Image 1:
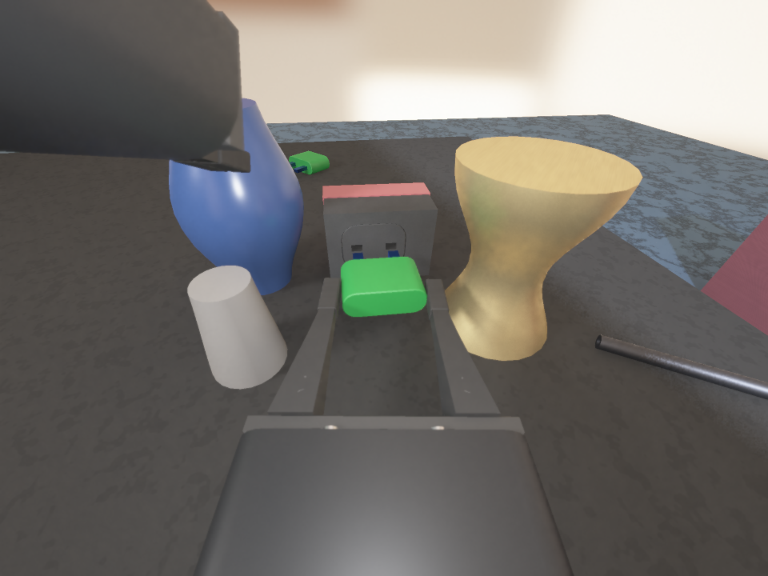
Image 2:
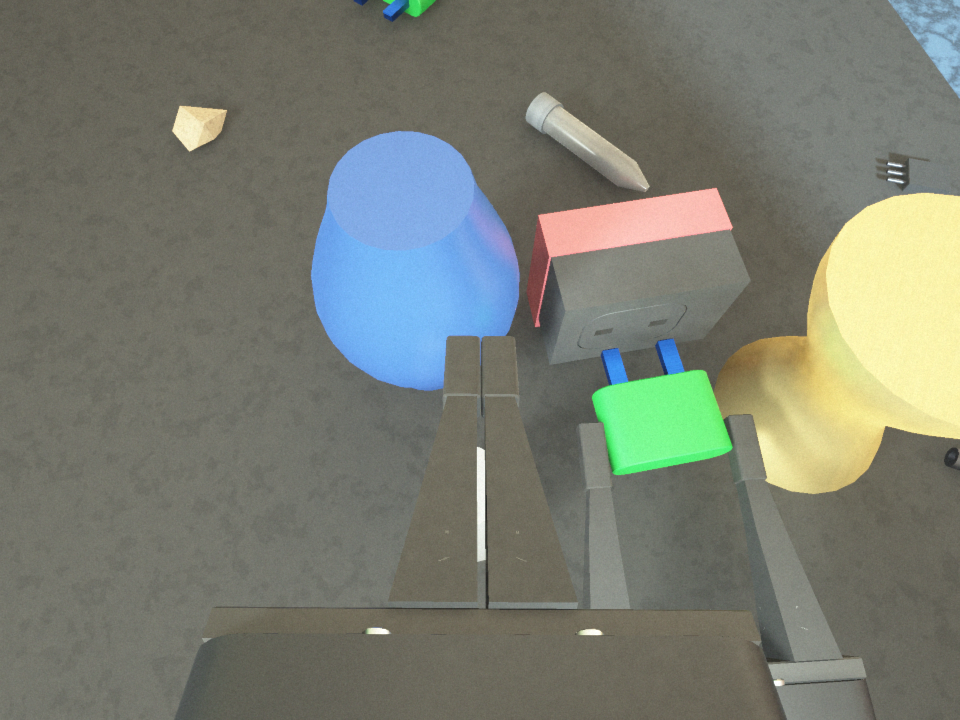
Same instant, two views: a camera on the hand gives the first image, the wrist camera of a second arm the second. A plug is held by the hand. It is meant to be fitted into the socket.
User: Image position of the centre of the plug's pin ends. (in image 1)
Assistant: (375, 254)

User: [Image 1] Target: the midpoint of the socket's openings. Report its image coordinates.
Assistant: (374, 247)

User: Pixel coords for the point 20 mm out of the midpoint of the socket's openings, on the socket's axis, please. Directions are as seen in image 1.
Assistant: (377, 265)

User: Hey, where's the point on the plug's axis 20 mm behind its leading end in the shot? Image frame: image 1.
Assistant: (379, 273)

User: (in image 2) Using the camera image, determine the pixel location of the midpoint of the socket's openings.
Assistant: (630, 327)

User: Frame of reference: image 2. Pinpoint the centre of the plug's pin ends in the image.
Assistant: (636, 345)

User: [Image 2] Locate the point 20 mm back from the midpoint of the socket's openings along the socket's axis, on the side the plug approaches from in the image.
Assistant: (645, 374)

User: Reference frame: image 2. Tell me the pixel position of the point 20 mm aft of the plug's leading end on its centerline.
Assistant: (651, 393)

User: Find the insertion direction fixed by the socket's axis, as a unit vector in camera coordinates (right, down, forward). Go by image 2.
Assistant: [-0.18, -0.91, 0.38]

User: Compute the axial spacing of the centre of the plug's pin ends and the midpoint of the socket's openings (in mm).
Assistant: 8.0

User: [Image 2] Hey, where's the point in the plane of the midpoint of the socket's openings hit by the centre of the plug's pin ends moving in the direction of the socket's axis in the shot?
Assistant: (630, 327)

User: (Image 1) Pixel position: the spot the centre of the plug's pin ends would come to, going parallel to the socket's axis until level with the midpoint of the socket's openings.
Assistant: (373, 247)

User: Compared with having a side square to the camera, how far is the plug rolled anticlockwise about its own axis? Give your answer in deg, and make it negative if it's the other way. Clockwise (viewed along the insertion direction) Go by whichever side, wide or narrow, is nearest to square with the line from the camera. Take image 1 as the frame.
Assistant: -10
